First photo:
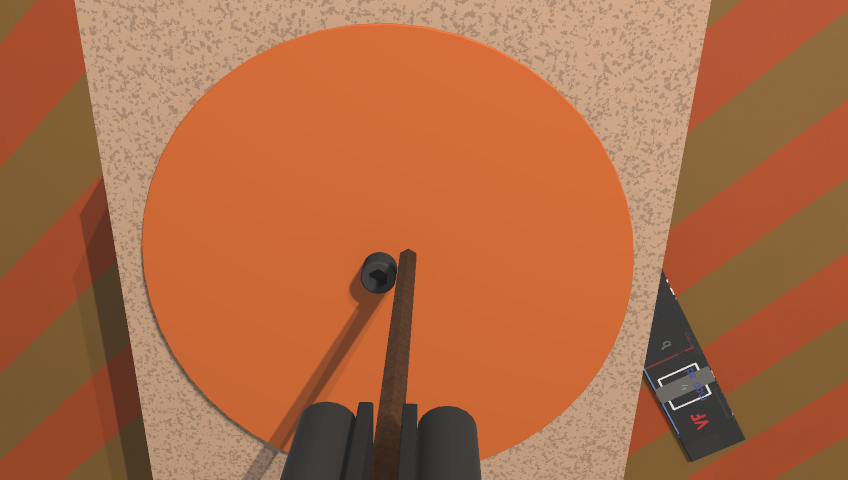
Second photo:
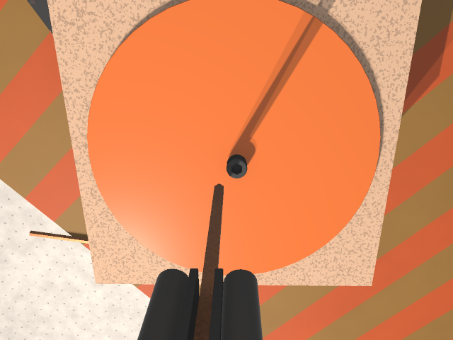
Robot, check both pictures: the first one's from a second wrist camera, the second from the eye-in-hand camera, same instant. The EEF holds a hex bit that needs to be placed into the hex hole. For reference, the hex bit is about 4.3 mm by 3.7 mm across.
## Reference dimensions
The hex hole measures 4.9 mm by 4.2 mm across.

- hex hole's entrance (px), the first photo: [378, 278]
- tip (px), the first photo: [408, 256]
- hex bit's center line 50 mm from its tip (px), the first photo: [394, 386]
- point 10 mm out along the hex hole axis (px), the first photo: [374, 297]
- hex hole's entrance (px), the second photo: [236, 169]
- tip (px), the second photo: [219, 188]
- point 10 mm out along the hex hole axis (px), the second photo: [237, 178]
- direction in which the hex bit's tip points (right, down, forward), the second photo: [0.02, -0.37, 0.93]
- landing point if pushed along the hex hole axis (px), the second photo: [219, 185]
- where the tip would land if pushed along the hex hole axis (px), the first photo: [408, 251]
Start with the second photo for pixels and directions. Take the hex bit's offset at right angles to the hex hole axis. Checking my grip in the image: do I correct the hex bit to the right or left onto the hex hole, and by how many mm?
Right, 6.7 mm
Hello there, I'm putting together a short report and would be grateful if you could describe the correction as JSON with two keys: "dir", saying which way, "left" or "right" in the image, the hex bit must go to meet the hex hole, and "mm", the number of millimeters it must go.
{"dir": "right", "mm": 6.7}
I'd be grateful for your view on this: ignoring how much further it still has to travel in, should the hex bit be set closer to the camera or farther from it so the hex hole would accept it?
closer
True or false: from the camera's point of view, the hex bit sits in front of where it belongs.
False
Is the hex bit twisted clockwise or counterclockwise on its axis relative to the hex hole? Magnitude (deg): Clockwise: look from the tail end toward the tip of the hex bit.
0°
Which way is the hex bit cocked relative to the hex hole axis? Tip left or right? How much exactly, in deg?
0°
